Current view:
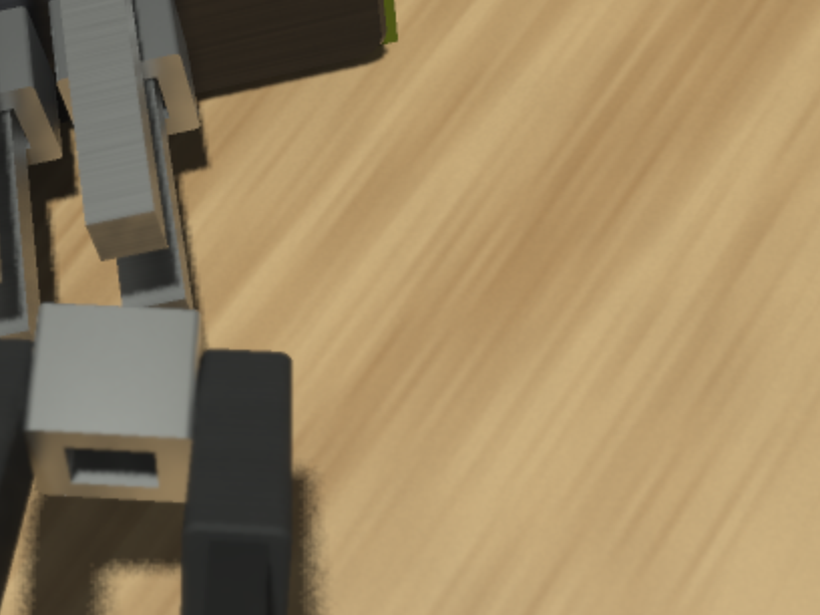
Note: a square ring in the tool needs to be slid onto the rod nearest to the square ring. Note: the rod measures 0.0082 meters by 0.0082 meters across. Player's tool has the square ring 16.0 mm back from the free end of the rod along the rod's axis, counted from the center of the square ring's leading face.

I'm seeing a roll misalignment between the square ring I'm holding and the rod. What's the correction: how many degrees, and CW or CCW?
9° CCW
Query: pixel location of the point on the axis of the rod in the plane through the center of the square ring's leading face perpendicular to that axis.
(142, 354)
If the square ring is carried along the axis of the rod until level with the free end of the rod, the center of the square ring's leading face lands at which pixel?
(109, 224)
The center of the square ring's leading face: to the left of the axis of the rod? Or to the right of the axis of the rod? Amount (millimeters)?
2 mm left
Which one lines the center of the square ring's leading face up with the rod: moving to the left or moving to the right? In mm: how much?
2 mm right
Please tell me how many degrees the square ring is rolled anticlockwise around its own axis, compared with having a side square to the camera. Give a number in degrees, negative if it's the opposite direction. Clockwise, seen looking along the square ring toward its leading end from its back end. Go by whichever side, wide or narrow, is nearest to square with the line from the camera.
5
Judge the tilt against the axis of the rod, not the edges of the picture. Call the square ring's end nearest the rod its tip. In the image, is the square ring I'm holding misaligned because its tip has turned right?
Yes
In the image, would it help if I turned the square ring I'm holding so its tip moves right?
No
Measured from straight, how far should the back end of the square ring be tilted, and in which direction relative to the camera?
2°, toward the camera
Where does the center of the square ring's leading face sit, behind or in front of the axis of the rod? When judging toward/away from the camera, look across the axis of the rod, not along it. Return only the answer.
in front
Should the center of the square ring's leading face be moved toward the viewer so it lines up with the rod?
no
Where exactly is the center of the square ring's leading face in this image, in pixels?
(123, 342)
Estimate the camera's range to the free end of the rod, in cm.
18.2 cm
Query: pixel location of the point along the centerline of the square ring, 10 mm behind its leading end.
(116, 425)
